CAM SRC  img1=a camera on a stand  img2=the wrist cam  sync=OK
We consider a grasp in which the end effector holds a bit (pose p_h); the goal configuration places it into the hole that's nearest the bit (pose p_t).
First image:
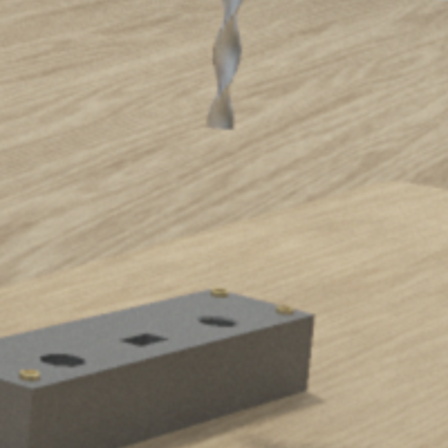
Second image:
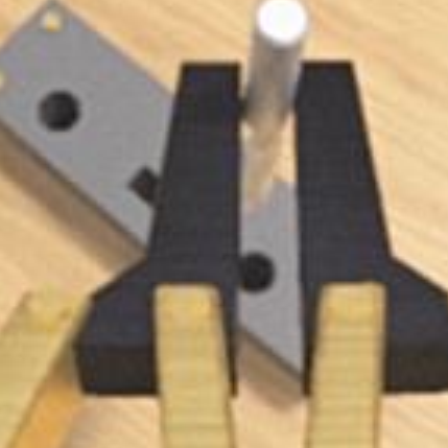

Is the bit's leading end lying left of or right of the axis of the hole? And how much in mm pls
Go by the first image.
left, 4.0 mm
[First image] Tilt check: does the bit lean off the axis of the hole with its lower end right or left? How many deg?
0°
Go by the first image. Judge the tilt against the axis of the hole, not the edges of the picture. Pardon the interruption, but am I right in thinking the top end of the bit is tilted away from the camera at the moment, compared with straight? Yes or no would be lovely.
Yes
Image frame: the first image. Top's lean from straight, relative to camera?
4° away from the camera.
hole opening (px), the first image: x=218, y=321
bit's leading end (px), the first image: x=219, y=128
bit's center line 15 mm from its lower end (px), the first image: x=225, y=65
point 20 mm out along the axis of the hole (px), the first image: x=226, y=240
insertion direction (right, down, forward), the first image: [-0.09, 0.97, 0.23]
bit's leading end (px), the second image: x=251, y=193
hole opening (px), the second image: x=253, y=272
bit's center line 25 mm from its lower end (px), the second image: x=259, y=149
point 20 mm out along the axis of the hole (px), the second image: x=252, y=250
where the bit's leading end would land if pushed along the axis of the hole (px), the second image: x=255, y=254
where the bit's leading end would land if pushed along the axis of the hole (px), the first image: x=201, y=319
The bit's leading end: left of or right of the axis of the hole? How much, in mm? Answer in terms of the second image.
right, 0.2 mm
